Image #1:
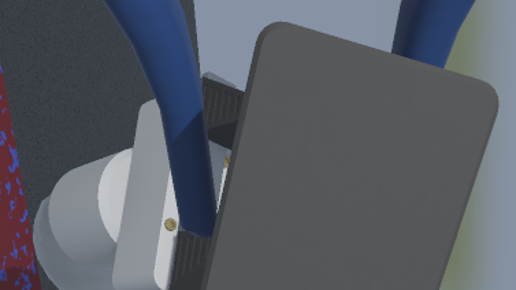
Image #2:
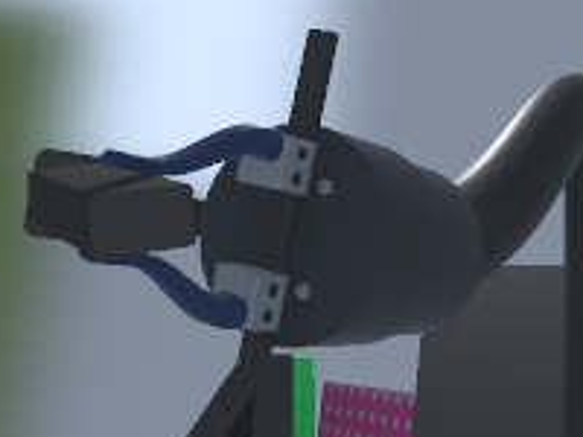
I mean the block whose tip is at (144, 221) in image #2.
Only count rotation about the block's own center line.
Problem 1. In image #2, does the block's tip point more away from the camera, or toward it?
toward

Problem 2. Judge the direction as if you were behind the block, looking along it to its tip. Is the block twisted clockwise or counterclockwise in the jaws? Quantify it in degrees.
18 degrees clockwise
